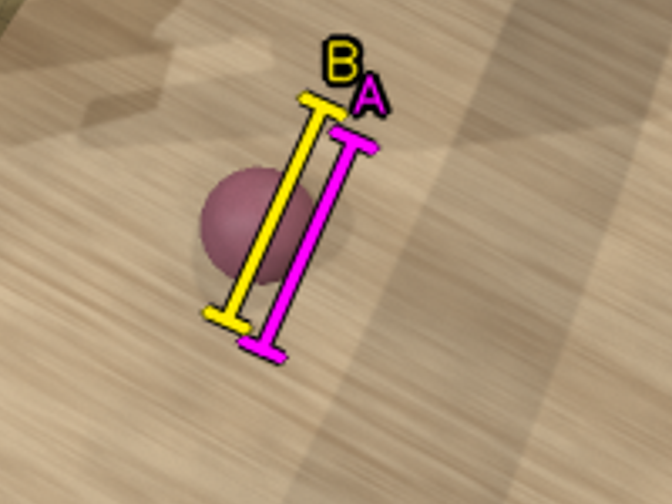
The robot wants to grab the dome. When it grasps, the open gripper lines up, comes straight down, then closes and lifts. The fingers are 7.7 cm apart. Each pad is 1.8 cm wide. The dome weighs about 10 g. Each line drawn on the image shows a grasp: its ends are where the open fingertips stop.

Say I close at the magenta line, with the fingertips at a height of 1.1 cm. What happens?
It slips out as the fingers close.
